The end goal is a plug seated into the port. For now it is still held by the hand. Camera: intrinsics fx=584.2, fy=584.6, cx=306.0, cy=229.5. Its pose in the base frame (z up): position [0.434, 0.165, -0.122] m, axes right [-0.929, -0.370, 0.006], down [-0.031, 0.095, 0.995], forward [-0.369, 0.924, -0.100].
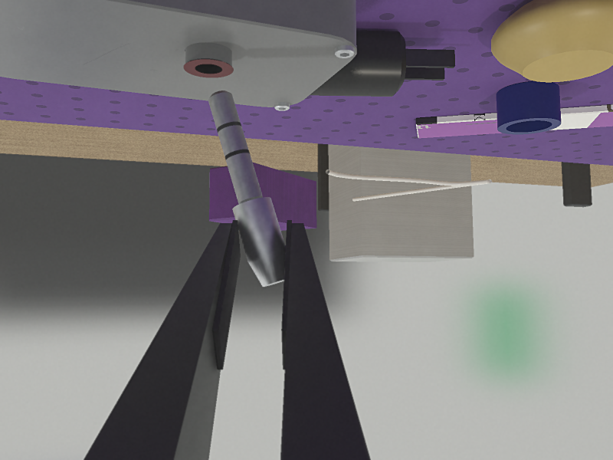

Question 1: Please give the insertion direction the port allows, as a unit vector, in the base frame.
[0.00, 0.00, -1.00]
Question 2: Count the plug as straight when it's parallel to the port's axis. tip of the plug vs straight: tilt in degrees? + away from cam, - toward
+4°
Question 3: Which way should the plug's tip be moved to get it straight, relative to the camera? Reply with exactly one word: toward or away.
toward
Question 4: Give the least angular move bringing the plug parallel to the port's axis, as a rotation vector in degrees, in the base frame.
[-8, 15, 0]
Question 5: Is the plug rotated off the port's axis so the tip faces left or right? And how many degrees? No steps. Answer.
16° left
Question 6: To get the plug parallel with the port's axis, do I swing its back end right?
No
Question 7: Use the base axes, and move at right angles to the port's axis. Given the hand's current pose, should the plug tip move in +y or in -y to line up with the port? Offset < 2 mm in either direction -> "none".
none
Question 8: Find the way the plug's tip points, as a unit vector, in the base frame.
[0.26, 0.13, -0.96]
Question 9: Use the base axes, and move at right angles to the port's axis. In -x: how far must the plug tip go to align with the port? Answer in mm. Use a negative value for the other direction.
-2.8
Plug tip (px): [219, 94]
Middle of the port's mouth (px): [208, 68]
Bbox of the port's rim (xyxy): [194, 63, 222, 73]
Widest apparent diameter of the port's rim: 28 px
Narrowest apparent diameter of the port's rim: 10 px
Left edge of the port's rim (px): [194, 68]
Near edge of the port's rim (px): [208, 63]
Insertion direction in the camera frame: [-0.01, -0.99, 0.10]
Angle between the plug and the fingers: 51°
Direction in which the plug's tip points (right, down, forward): [-0.29, -0.95, 0.12]
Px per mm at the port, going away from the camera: 1.4
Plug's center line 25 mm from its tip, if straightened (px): [218, 190]
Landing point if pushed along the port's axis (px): [219, 70]
